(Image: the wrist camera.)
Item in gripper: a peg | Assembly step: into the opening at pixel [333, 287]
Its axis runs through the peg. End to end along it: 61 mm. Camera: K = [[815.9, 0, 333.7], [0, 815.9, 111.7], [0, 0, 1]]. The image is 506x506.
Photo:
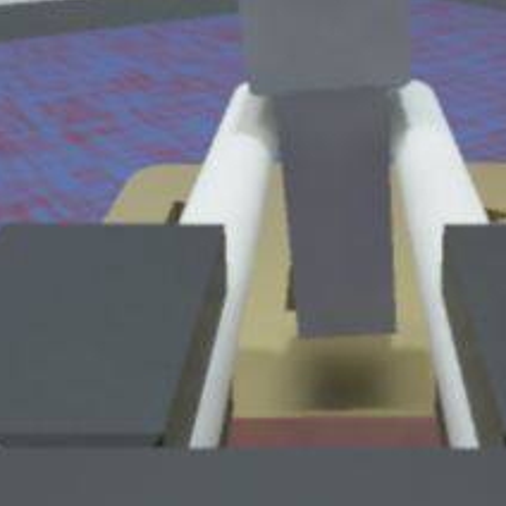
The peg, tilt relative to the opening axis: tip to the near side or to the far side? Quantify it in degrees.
far side, 5 degrees
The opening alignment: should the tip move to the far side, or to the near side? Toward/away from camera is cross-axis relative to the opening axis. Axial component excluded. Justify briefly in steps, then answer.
Tip at (346,306), opening at (333,287)
Gap along the axis ≈ 7.6 mm
Pushed straight in, it lands at (346,346)
Its miss has a component of 58.8 px to the near side
Scale that way ≈ 2.95 px/mm
Offset = 58.8 / 2.95 = 19.9 mm
So: far side
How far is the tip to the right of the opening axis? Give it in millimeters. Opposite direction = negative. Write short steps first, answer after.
Tip at (346,306), opening at (333,287)
Gap along the axis ≈ 7.6 mm
Pushed straight in, it lands at (346,346)
Its miss has a component of 13.4 px right
Scale that way ≈ 5.53 px/mm
Offset = 13.4 / 5.53 = 2.4 mm
So: 2.4
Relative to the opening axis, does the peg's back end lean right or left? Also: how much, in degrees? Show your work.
Tip at (346,306)
50 mm back along its center line: (326,15)
If it were straight, that would be at (348,8)
The difference has a component of 21.5 px left
At about 6.86 px/mm, that's 21.5 / 6.86 = 3.1 mm
Its back end leans asin(3.1 / 50) = 4° that way, so its tip points right
So: left, 4 degrees
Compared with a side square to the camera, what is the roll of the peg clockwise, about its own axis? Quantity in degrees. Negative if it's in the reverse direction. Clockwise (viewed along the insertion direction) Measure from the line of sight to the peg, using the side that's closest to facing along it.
1
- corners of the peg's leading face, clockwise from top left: (301,282), (390,277), (396,333), (298,339)
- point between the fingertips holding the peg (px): (334,106)
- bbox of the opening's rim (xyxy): [284, 265, 382, 312]
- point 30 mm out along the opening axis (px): (333,140)
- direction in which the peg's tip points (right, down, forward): [0.06, 0.92, 0.38]
